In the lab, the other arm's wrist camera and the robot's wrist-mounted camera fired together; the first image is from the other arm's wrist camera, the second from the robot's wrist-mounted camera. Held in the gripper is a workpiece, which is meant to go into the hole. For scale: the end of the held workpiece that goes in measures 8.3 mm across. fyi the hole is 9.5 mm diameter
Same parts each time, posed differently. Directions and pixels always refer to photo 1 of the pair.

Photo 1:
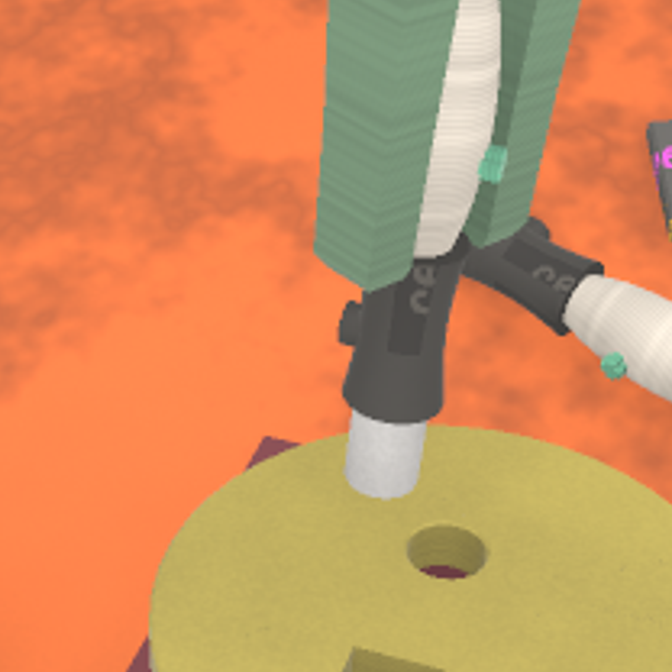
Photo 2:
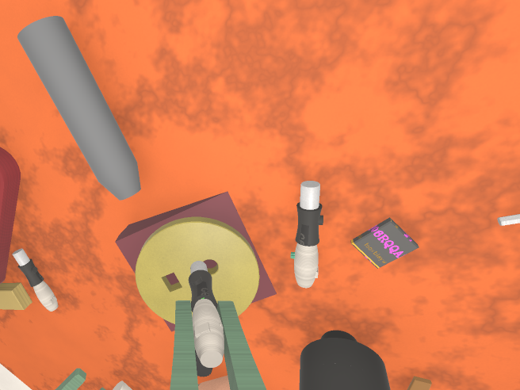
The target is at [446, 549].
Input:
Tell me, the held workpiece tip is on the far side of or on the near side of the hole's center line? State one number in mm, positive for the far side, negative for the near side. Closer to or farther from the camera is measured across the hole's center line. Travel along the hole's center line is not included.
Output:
-0.6

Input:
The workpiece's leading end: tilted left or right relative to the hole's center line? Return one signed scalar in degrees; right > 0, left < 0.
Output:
-3

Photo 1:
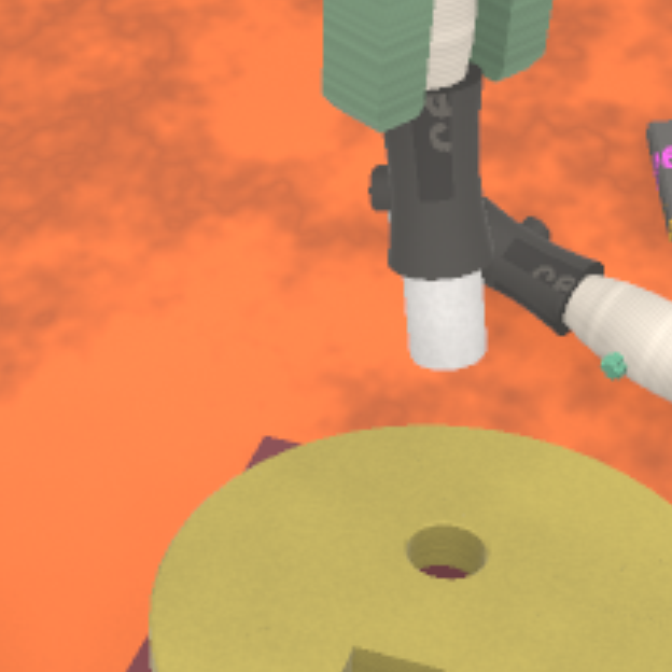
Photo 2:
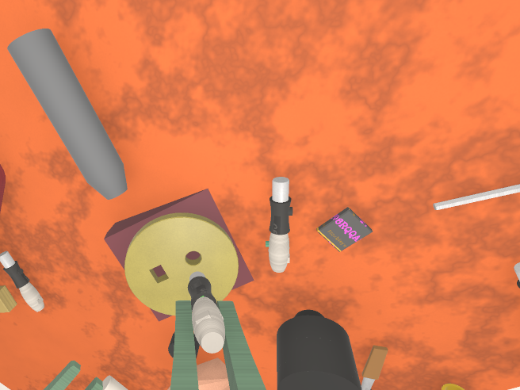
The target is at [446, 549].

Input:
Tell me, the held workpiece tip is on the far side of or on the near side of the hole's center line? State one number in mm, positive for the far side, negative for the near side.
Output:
+2.3

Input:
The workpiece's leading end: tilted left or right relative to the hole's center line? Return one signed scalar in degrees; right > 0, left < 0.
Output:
+9

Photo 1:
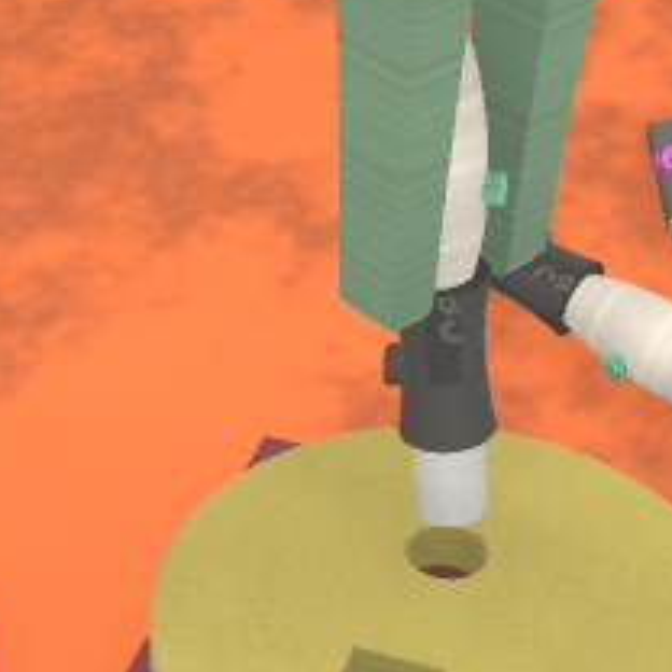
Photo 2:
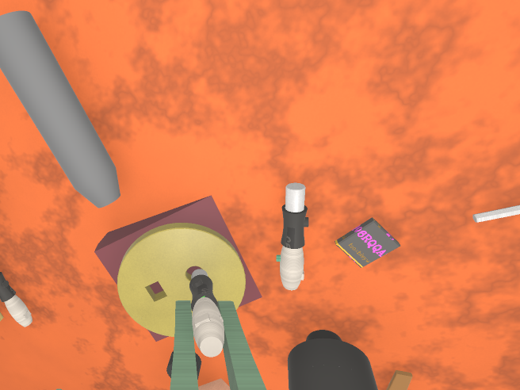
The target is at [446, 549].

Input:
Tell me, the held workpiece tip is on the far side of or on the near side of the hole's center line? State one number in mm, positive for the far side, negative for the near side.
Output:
+2.6

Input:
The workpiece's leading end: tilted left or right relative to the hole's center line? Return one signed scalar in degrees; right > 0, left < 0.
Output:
+8
